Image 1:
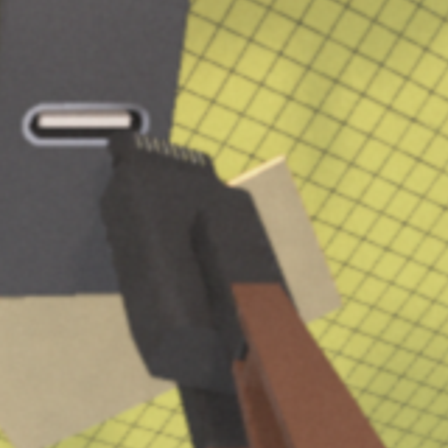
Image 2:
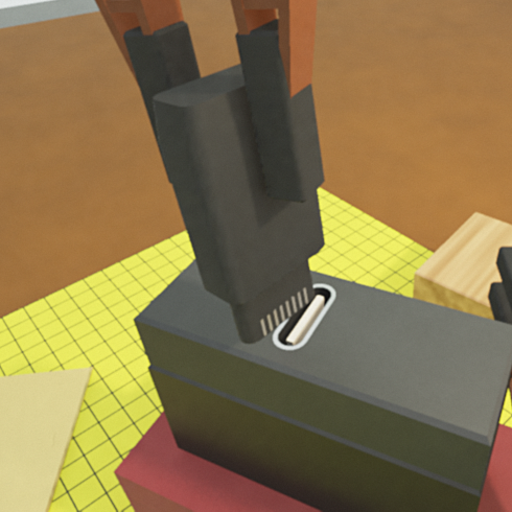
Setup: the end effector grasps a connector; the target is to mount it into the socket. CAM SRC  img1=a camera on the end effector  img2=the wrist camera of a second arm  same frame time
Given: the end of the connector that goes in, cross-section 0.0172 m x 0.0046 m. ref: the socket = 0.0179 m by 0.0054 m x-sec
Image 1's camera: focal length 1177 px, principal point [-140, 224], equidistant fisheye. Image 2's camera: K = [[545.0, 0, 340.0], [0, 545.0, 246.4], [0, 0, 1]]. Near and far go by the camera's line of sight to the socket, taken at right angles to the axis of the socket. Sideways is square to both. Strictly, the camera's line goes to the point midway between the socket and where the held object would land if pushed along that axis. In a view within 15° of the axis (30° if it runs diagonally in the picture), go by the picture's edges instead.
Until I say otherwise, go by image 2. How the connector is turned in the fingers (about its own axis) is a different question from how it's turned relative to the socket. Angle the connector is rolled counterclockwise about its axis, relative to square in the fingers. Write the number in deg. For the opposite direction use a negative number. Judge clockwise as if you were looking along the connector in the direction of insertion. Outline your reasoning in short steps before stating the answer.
Across its tip, its midline runs from [242, 342] to [310, 291]
Square in the fingers, that would run from [253, 347] to [300, 287]
So it's rolled about 17° clockwise
So: -17
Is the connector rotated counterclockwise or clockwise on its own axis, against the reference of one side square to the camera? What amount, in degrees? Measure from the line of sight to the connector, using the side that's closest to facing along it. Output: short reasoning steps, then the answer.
Across its tip, its midline runs from [242, 342] to [310, 291]
Square to the camera, that would run from [232, 326] to [323, 304]
So it's rolled about 35° counterclockwise
So: Counterclockwise, 35 deg
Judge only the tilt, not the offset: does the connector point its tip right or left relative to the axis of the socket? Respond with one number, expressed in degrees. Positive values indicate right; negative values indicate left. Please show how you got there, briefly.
Tip at [278, 315]
30 mm back along its center line: [245, 166]
If it were straight, that would be at [258, 172]
The difference has a component of 13.1 px left
At about 6.74 px/mm, that's 13.1 / 6.74 = 1.9 mm
Its back end leans asin(1.9 / 30) = 4° that way, so its tip points right
So: 4
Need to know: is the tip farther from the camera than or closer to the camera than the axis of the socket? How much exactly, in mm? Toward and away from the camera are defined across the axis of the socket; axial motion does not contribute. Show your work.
Image 2: tip at [278, 315], socket at [305, 314]
Image 1: tip at [160, 152], socket at [86, 124]
Let g be the gap along the axis, d the offset away from image 2's camera, and s the offset to the right in image 2
s ≈ -5.2 mm
In image 2 it looks 0.4 mm out along the axis: 0.71 g + 0.71 d + 0.02 s = 0.4
In image 1 it looks 8.5 mm across the axis (right is positive): -0.99 d - 0.14 s = 8.5
Solving: g = 8.6 mm, d = -7.9 mm
So: Closer, 7.9 mm
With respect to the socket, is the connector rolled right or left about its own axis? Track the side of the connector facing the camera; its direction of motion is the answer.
Left
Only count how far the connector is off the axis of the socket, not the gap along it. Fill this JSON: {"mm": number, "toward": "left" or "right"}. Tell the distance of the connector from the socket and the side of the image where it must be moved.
{"mm": 5.2, "toward": "right"}
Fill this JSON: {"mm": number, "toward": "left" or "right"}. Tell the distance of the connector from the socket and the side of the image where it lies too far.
{"mm": 5.2, "toward": "left"}
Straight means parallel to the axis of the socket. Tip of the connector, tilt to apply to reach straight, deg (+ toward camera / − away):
-5°
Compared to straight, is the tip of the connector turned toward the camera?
Yes
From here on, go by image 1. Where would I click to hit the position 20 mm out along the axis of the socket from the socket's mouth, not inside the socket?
[114, 194]
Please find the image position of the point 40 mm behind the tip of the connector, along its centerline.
[223, 345]
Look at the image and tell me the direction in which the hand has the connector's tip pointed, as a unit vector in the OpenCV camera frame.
[0.00, -0.63, 0.78]
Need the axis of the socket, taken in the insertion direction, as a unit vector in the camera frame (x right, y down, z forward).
[-0.03, -0.55, 0.83]
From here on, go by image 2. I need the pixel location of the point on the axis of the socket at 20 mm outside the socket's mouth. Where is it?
[298, 236]
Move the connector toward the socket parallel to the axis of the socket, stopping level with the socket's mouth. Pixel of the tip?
[282, 347]
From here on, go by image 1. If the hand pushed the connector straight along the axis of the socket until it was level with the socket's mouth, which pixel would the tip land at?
[146, 124]
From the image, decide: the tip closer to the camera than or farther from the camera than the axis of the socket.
Farther
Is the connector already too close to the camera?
No
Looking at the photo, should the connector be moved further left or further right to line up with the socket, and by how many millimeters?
Further left, 8.3 mm
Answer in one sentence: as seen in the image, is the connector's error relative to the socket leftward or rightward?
Its error is rightward.
